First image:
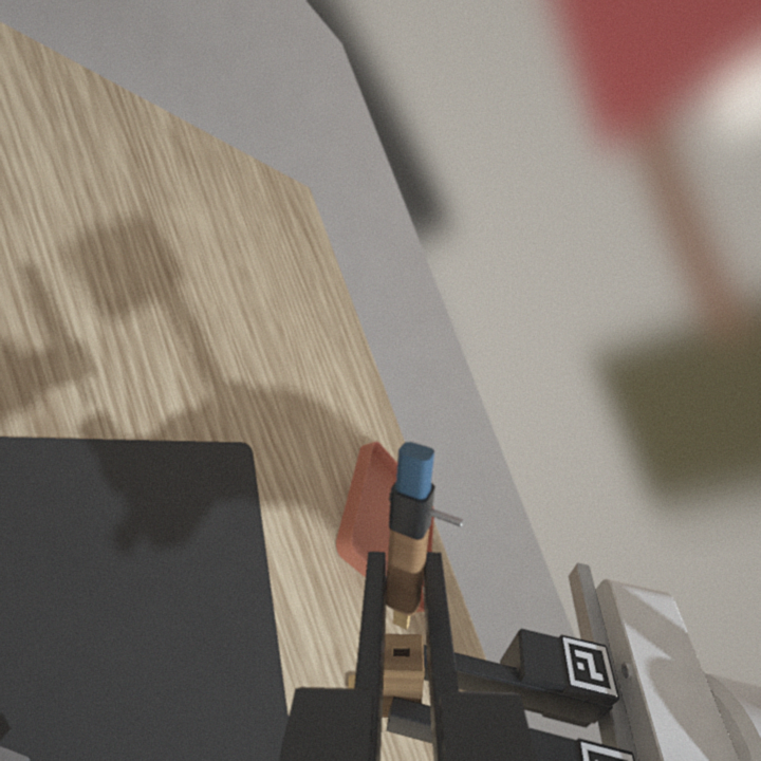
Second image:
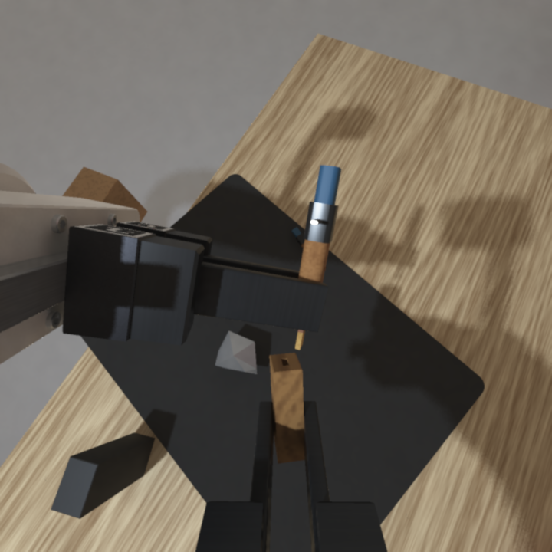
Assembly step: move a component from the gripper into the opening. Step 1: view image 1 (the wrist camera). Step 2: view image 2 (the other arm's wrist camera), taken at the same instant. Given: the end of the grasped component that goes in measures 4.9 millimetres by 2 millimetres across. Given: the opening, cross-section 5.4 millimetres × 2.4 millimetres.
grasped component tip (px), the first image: (400,624)
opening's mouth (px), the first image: (401,652)
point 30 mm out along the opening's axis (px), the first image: (401,604)
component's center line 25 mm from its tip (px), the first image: (405,568)
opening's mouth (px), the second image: (285,361)
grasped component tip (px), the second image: (298,346)
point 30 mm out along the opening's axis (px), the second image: (282,288)
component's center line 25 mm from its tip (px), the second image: (309,286)
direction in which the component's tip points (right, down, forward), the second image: [-0.14, 0.95, 0.27]
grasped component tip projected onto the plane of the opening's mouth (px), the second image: (299,360)
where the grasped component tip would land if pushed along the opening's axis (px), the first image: (400,632)
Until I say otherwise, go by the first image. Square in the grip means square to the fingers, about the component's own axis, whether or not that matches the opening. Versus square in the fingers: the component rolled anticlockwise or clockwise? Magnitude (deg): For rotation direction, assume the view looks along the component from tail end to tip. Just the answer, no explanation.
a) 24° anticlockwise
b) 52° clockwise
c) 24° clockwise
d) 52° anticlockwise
c
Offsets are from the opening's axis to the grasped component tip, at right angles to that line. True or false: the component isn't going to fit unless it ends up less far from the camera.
True
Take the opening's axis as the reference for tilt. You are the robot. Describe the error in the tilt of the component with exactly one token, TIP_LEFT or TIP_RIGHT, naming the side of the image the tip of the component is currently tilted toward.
TIP_LEFT
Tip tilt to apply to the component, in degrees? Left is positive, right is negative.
-3°
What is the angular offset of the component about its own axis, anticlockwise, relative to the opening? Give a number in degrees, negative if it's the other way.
-24
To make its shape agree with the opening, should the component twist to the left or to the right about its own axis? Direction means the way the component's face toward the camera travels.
right
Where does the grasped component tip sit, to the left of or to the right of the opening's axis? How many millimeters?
0.2 mm left
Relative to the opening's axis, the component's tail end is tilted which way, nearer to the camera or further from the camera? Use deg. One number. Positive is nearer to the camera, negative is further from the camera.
-10
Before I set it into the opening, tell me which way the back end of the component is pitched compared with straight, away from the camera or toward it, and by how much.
Away from the camera by 10°
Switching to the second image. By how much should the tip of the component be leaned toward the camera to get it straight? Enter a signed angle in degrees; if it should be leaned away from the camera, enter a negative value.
2°
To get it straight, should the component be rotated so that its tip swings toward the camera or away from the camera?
Toward the camera
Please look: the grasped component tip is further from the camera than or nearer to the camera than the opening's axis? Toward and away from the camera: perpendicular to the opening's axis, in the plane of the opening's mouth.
further
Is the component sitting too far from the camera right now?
Yes
